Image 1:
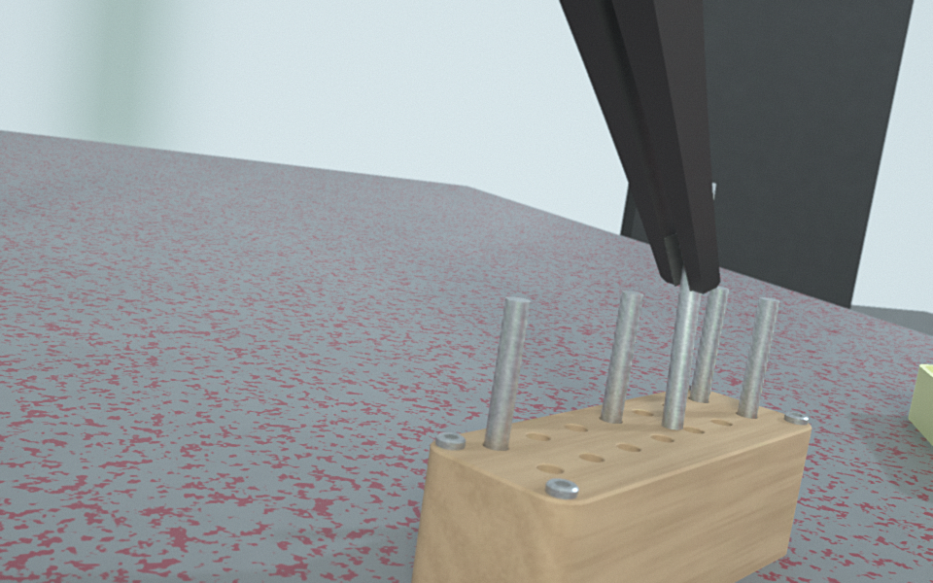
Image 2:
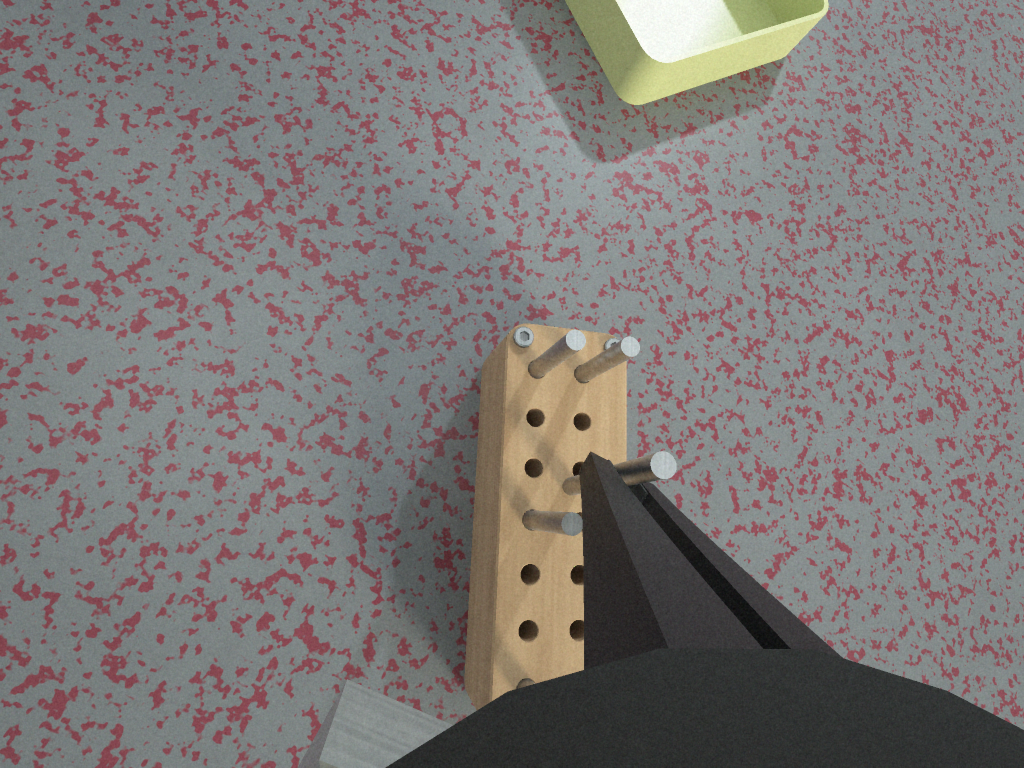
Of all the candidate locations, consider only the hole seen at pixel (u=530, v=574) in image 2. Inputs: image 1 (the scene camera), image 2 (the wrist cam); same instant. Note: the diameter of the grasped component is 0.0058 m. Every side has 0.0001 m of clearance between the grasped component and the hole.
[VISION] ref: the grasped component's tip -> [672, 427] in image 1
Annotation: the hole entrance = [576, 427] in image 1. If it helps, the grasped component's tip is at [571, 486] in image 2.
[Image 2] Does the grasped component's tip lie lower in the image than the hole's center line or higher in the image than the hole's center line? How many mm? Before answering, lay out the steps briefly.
Tip at [571, 486], hole at [530, 574]
Gap along the axis ≈ 0.4 mm
Pushed straight in, it lands at [570, 486]
Its miss has a component of 92.6 px up in the image
Scale that way ≈ 3.28 px/mm
Offset = 92.6 / 3.28 = 28.2 mm
Answer: Higher, 28.2 mm
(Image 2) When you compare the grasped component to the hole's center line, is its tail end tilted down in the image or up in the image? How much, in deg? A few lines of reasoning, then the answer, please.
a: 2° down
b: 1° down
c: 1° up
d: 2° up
Tip at [571, 486]
50 mm back along its center line: [632, 472]
If it were straight, that would be at [645, 480]
The difference has a component of 6.1 px up in the image
At about 4.24 px/mm, that's 6.1 / 4.24 = 1.4 mm
Its tail end leans asin(1.4 / 50) = 2° that way, so its tip points down in the image
Answer: d
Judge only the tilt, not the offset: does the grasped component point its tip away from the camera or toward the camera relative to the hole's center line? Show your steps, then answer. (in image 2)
Tip at [571, 486]
50 mm back along its center line: [632, 472]
If it were straight, that would be at [645, 480]
The difference has a component of 13.7 px toward the camera
At about 3.89 px/mm, that's 13.7 / 3.89 = 3.5 mm
Its tail end leans asin(3.5 / 50) = 4° that way, so its tip points away from the camera
Answer: Away
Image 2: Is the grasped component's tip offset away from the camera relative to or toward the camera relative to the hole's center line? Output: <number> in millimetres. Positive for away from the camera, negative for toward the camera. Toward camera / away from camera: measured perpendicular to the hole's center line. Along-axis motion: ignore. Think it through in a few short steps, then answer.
Image 2: tip at [571, 486], hole at [530, 574]
Image 1: tip at [672, 427], hole at [576, 427]
Let g be the gap along the axis, d the offset away from image 2's camera, and s the offset downward in image 2
s ≈ -28.2 mm
In image 2 it looks 2.5 mm out along the axis: 0.31 g + 0.92 d + 0.24 s = 2.5
In image 1 it looks 4.7 mm out along the axis: 0.96 g - 0.17 d - 0.22 s = 4.7
Solving: g = 0.2 mm, d = 10.0 mm
Answer: 10.0
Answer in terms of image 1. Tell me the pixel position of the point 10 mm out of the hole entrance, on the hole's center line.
[582, 390]
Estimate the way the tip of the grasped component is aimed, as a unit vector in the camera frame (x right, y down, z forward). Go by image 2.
[-0.19, 0.24, 0.95]
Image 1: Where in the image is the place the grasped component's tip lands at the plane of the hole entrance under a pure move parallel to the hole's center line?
[671, 428]
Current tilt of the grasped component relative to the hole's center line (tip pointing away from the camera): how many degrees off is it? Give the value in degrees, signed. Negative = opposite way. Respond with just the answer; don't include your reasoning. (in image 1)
-4
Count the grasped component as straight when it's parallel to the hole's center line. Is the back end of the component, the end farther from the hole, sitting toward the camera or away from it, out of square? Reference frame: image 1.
Away from it
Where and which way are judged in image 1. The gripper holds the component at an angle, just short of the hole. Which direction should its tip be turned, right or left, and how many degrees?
Left, 2 degrees
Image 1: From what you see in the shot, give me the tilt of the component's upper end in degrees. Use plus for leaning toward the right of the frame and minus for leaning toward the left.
-2°
